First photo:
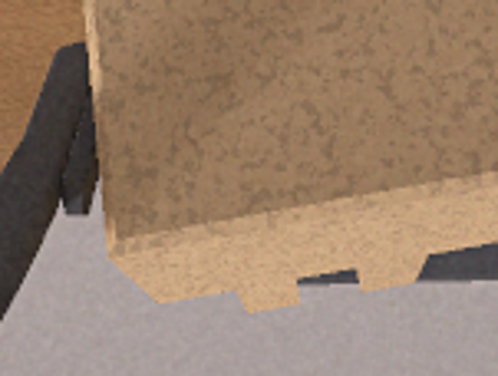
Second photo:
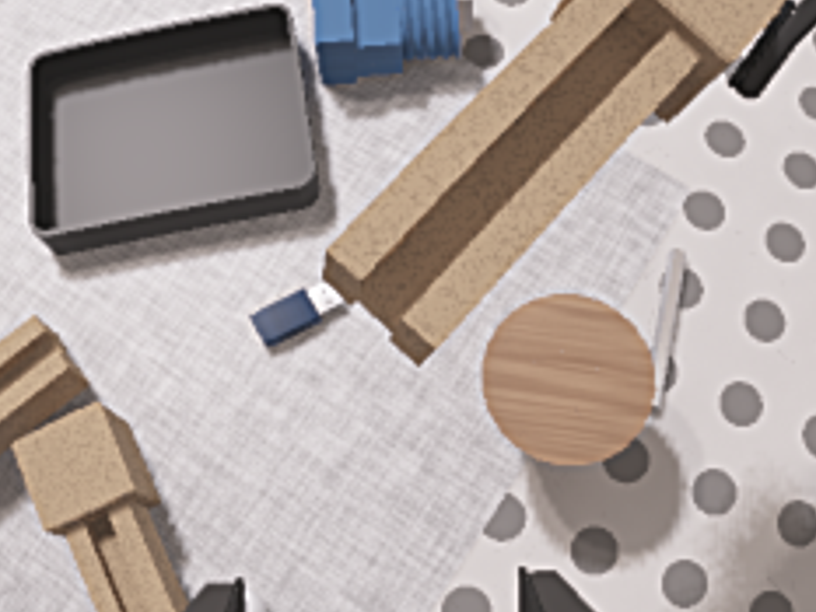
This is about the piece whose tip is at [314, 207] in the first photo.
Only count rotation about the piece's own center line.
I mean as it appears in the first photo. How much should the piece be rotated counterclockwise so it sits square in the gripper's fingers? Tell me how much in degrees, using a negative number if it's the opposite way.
-10.7
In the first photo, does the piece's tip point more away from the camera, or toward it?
Away
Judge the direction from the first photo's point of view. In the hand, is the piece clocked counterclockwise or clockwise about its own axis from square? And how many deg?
10.7° counterclockwise
